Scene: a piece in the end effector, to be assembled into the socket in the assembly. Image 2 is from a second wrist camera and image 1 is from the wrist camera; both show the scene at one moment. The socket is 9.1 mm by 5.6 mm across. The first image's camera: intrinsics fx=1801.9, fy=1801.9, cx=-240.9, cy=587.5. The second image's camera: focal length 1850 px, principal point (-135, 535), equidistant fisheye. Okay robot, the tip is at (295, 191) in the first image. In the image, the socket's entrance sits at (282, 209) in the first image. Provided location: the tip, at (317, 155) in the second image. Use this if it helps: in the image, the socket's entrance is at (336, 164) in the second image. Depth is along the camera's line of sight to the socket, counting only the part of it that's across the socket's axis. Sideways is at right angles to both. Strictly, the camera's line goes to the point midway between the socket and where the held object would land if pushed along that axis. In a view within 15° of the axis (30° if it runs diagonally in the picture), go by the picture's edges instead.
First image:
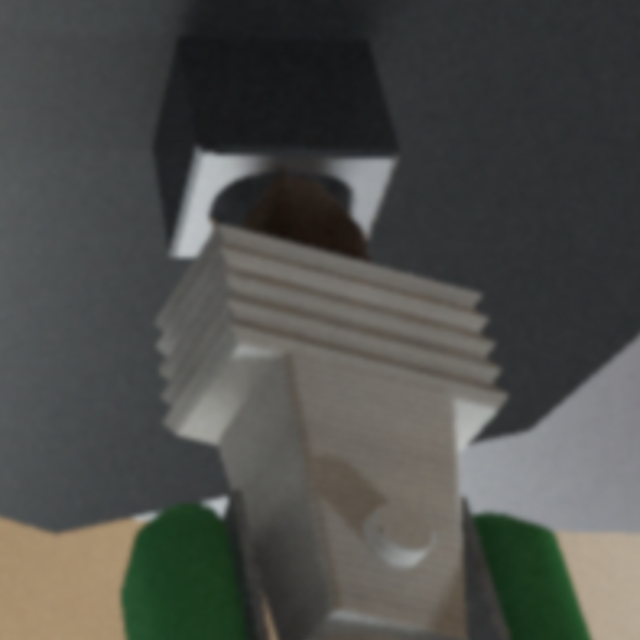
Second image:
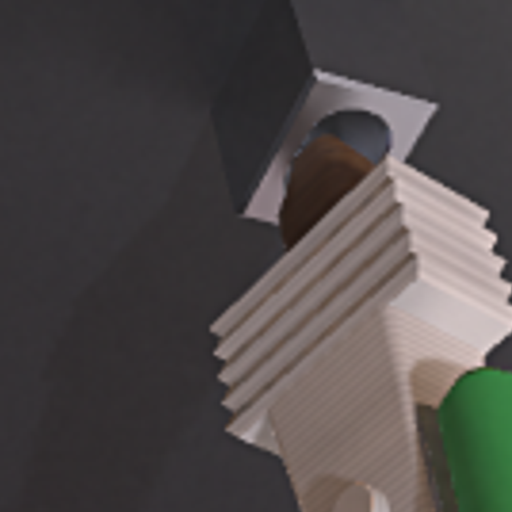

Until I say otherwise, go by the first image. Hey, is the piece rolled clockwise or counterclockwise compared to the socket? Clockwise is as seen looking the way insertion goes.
clockwise
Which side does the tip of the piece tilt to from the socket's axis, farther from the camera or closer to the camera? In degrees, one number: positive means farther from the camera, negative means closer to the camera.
1
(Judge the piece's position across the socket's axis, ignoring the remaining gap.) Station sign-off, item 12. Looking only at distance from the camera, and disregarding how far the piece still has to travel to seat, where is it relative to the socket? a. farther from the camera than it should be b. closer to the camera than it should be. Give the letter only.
b
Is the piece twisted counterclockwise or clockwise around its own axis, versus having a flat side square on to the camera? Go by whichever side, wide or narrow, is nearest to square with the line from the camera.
clockwise
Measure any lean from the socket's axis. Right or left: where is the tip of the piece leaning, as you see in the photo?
right
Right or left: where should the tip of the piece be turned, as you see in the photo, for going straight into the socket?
left
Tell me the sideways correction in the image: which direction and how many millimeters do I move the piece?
Left, 1.1 mm
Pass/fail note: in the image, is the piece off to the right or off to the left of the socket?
Off to the right
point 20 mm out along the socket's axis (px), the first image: (331, 435)
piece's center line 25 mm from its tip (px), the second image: (388, 445)
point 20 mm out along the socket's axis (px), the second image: (400, 379)
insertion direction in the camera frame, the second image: [-0.01, -0.77, 0.63]
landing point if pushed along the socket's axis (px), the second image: (316, 153)
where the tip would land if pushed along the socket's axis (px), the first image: (294, 189)
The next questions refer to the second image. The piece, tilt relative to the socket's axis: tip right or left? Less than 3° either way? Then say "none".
none
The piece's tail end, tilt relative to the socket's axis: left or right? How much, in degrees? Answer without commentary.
left, 1°
